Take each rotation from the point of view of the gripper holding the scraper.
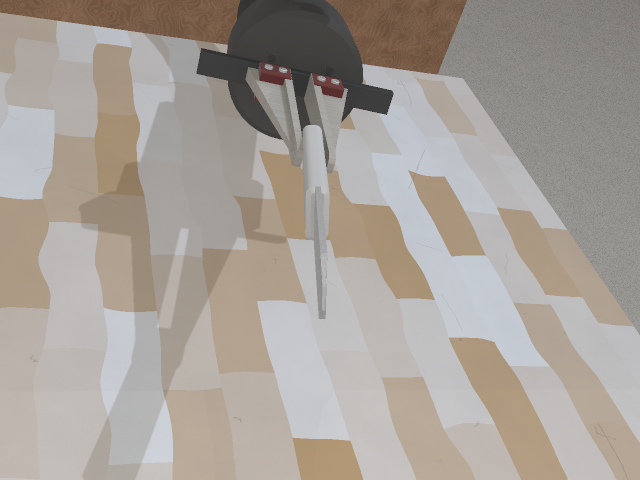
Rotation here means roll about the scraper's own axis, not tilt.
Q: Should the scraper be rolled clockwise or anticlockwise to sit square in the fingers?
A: anticlockwise
